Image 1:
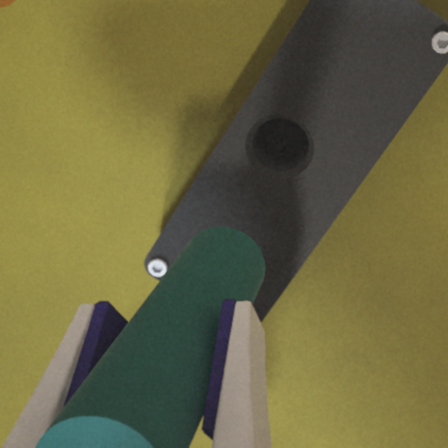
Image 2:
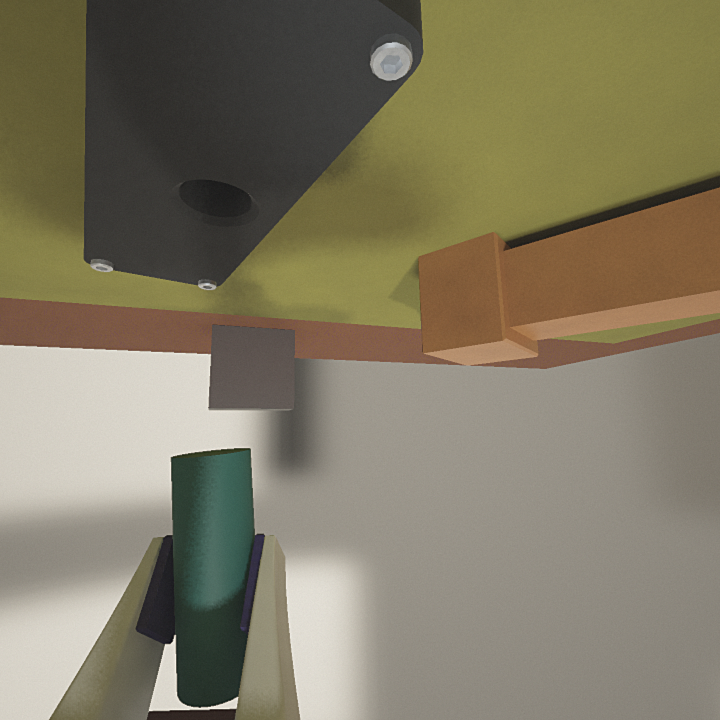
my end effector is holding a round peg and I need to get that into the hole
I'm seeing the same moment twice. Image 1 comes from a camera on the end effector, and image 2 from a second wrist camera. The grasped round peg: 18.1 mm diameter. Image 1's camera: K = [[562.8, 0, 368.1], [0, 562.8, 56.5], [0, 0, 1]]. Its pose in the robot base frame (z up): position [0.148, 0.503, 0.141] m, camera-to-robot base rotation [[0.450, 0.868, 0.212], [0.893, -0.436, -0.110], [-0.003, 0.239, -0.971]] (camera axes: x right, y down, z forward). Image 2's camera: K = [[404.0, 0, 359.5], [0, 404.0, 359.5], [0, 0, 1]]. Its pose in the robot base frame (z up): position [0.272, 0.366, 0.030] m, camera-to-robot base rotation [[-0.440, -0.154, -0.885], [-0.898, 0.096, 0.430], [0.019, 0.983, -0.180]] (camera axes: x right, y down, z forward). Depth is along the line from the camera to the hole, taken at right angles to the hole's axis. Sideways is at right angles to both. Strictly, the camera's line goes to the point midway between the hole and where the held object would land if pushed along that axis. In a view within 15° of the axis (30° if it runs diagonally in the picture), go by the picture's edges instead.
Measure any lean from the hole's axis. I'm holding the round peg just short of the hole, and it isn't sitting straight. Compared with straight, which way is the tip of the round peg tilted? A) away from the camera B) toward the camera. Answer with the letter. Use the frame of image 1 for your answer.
A
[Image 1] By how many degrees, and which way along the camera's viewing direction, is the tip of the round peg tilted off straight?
2° away from the camera
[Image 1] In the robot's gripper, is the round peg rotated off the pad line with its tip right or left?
Right
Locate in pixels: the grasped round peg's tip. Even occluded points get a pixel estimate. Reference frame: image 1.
[223, 265]
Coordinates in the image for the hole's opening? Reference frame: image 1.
[279, 147]
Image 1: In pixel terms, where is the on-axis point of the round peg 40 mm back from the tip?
[136, 413]
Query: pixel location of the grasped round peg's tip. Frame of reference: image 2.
[212, 452]
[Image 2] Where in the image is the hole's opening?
[216, 205]
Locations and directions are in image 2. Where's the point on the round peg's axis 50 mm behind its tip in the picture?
[220, 677]
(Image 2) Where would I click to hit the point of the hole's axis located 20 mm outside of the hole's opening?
[212, 275]
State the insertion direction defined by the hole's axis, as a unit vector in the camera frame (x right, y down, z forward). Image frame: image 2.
[-0.02, -0.98, 0.18]
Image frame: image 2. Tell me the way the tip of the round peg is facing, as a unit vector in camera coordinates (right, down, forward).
[-0.08, -0.99, 0.12]
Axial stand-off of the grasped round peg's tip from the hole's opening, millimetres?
65 mm
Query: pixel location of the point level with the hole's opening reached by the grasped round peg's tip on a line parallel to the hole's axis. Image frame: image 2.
[223, 205]
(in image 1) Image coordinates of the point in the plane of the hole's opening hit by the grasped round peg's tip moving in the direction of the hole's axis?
[273, 146]
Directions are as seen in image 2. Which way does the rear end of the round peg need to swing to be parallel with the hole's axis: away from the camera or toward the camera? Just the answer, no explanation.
Toward
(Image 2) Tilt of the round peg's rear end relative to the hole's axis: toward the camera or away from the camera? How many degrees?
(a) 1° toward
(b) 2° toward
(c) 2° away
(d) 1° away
c
